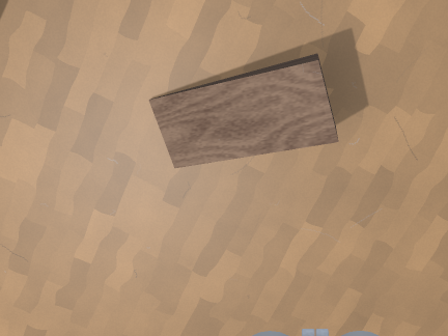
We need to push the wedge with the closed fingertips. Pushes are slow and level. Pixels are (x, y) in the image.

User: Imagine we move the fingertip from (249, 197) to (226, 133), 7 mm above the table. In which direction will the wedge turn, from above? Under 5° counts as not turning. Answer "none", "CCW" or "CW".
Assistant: CW
